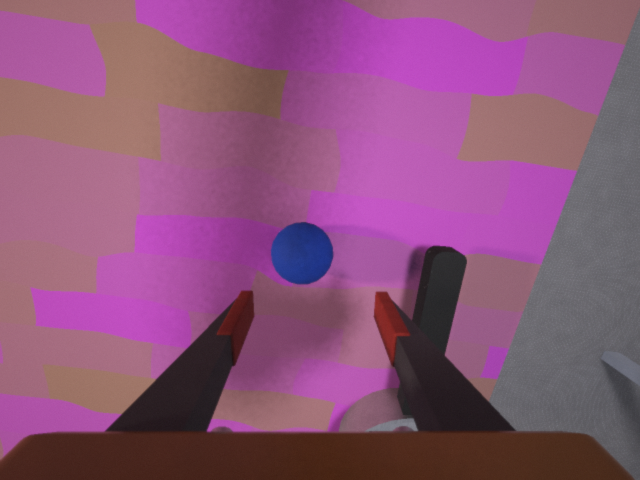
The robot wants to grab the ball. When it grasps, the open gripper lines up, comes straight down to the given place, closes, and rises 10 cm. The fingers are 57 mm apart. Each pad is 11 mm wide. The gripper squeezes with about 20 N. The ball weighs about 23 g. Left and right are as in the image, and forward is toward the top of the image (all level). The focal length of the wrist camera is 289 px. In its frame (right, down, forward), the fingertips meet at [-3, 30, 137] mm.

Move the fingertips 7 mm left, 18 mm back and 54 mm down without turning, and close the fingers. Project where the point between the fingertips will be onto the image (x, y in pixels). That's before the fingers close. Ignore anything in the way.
[304, 289]

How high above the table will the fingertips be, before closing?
29 mm

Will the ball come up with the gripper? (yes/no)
no
